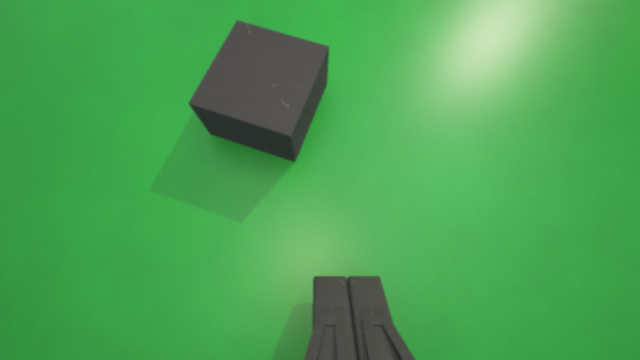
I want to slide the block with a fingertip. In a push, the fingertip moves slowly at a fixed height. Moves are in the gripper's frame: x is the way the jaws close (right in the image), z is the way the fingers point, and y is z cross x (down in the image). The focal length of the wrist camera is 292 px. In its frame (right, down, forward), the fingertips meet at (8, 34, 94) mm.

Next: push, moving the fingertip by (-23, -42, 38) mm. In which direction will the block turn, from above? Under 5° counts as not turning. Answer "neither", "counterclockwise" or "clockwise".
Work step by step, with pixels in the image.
The push goes from (346, 284) to (283, 128).
In the image, it goes mostly up.
The center of mass is at (266, 92). Projected to the push's height, it's at (268, 100).
The push's line passes through the center of mass.
Pushing up, through the center of mass, slides it with almost no turn.
Answer: neither

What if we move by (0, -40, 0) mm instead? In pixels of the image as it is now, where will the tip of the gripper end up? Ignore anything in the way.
(353, 166)

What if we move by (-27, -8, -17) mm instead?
(250, 308)
